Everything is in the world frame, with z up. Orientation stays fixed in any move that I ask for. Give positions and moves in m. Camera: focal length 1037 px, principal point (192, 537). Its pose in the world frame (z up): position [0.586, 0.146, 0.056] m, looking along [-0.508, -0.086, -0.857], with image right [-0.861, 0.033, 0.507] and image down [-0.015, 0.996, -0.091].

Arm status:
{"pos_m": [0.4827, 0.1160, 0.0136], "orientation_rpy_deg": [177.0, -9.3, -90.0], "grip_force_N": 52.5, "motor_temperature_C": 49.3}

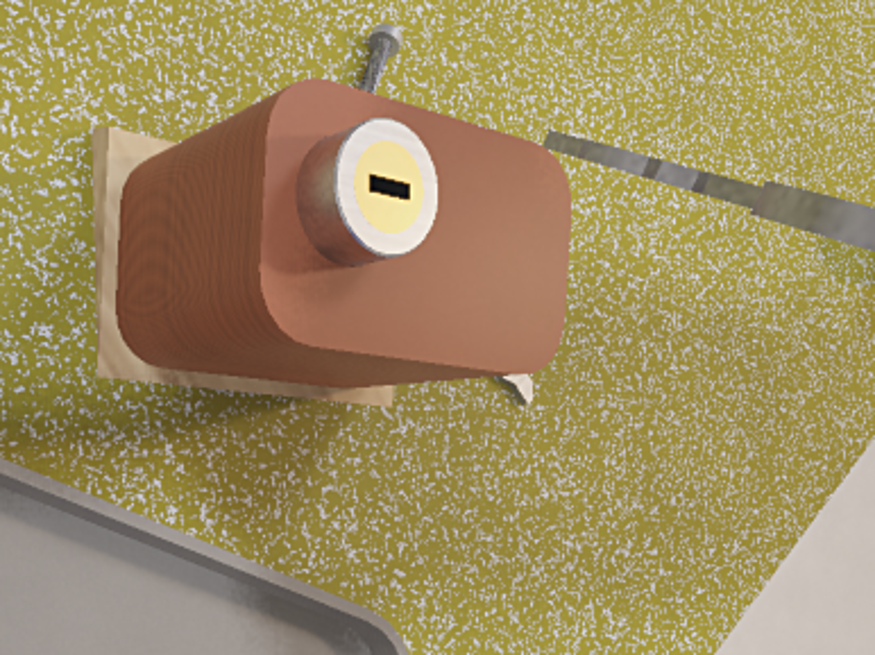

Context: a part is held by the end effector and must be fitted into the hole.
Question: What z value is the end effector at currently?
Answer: 0.0136
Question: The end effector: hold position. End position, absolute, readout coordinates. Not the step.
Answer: [0.4827, 0.1160, 0.0136]
